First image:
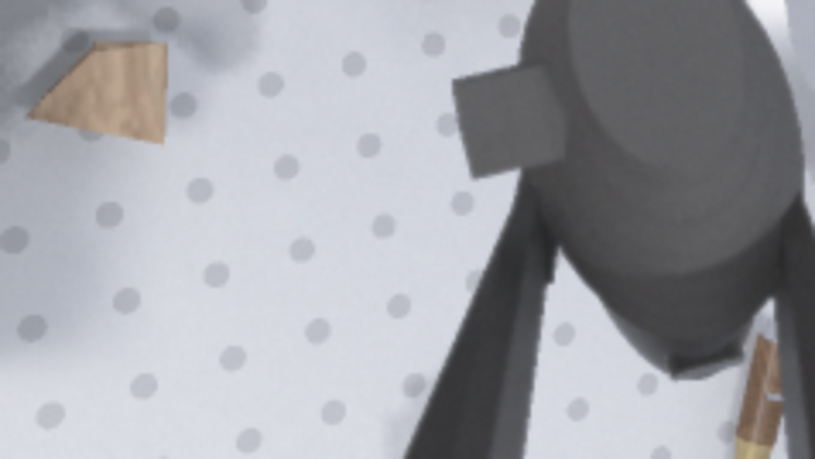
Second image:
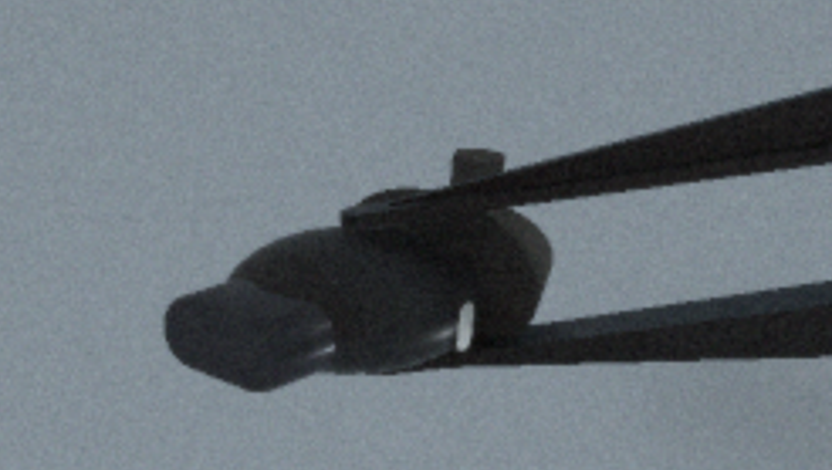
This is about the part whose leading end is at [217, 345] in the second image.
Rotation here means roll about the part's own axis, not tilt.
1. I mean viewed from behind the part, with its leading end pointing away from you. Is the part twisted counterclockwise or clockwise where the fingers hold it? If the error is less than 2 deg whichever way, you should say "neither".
Counterclockwise
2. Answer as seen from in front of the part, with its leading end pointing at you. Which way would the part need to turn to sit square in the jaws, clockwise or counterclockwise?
Counterclockwise
